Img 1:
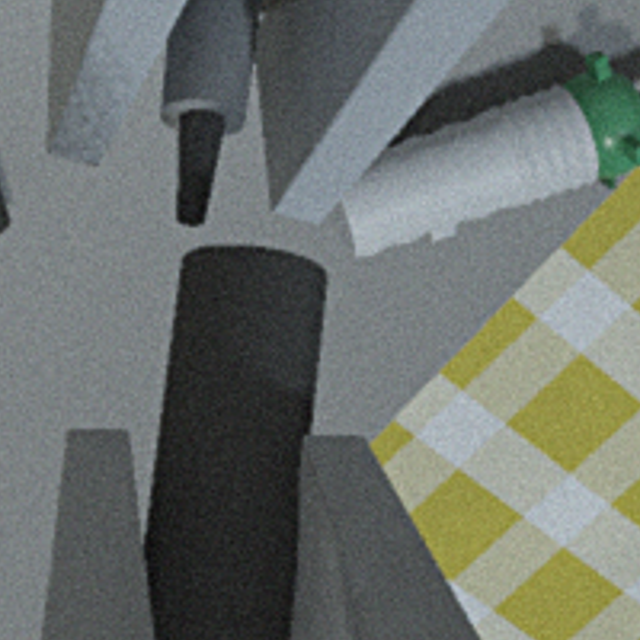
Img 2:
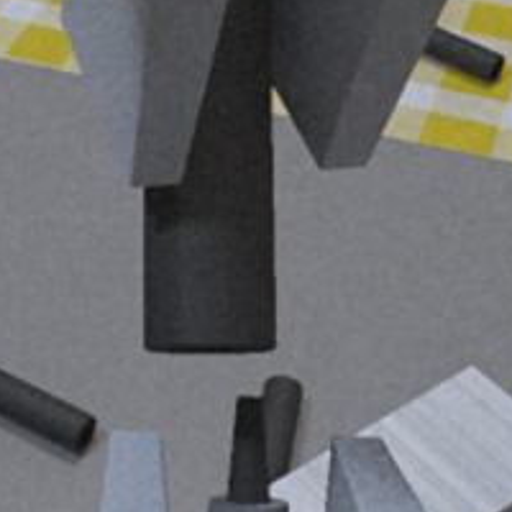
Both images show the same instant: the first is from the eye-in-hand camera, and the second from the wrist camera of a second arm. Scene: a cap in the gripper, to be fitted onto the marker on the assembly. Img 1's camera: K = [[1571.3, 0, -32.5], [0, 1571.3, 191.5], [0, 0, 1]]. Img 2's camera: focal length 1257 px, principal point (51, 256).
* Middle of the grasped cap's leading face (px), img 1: (254, 264)
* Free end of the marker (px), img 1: (190, 221)
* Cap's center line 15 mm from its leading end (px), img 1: (229, 471)
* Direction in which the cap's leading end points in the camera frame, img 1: [0.17, -0.94, 0.28]
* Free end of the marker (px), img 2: (250, 397)
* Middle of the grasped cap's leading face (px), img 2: (210, 351)
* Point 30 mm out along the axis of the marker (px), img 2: (255, 35)
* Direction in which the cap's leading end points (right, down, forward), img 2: [0.00, 0.99, -0.13]
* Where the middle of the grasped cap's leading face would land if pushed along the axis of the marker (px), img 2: (209, 400)
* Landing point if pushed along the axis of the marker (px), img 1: (259, 215)

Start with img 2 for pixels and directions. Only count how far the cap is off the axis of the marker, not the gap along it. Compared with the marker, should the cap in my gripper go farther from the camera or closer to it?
It should go farther from the camera.

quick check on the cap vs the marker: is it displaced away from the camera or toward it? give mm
toward the camera, 4.5 mm

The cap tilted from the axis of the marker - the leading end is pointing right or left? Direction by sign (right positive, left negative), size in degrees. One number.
2

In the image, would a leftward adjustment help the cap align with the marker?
No

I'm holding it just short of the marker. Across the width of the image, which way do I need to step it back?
To the right.

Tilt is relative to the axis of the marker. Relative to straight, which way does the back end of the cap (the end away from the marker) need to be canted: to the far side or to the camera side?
Camera side
